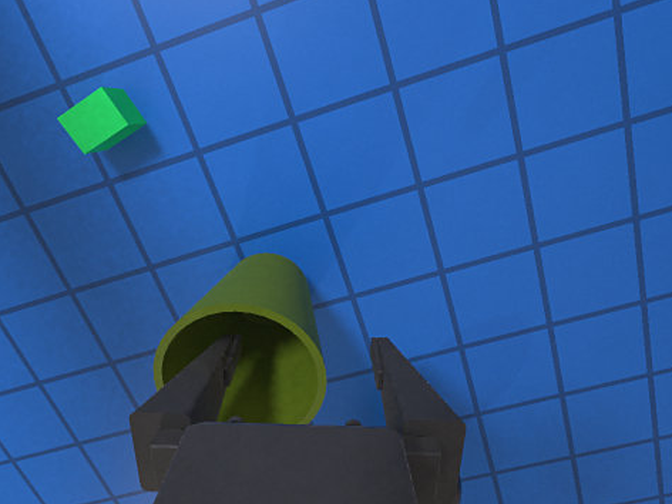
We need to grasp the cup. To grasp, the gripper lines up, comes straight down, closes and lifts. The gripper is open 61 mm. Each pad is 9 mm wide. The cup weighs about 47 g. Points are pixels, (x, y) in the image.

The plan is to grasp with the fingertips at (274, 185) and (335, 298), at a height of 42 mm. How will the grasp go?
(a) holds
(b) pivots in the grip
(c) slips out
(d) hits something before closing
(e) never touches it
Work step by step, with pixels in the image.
Way in: a finger hits the cup at (322, 357).
Answer: d
